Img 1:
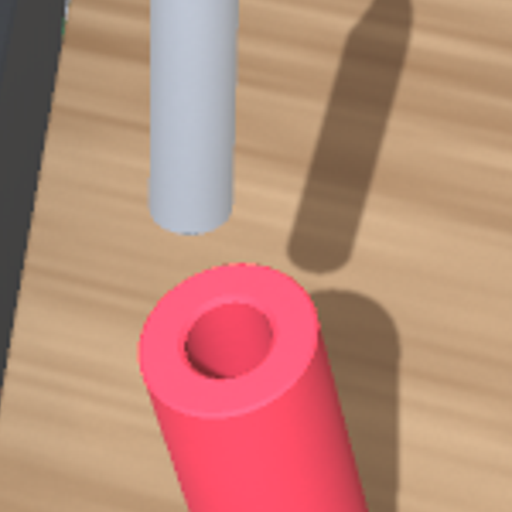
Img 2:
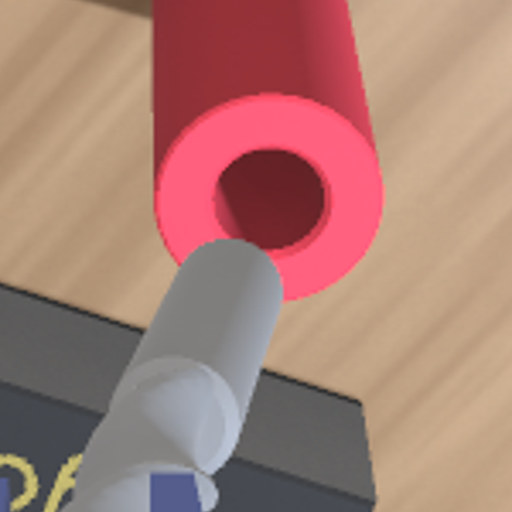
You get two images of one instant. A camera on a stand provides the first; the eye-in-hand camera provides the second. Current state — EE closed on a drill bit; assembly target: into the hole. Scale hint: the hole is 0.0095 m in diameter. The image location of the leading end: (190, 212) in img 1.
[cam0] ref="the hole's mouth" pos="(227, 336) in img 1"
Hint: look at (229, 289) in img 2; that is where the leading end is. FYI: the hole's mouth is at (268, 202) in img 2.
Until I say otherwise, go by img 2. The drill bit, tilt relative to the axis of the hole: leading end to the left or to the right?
right

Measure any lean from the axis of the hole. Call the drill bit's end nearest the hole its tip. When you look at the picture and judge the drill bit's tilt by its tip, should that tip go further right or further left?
The tip should go further left.

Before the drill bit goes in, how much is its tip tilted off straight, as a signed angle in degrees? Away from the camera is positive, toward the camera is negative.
+14°

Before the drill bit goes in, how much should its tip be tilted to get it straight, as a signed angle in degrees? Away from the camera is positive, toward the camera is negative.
-14°

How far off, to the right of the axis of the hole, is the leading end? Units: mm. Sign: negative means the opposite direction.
-4
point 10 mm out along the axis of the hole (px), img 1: (210, 280)
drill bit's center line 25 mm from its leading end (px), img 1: (194, 18)
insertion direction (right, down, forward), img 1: [0.09, 0.75, 0.65]
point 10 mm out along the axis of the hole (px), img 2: (274, 254)
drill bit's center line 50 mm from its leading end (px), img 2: (153, 470)
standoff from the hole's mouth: 17 mm
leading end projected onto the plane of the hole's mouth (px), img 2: (223, 200)
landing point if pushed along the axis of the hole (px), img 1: (219, 308)

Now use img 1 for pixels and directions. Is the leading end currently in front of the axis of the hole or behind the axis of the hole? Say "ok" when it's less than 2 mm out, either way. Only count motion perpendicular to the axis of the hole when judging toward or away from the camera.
behind

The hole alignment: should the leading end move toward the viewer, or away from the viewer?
toward
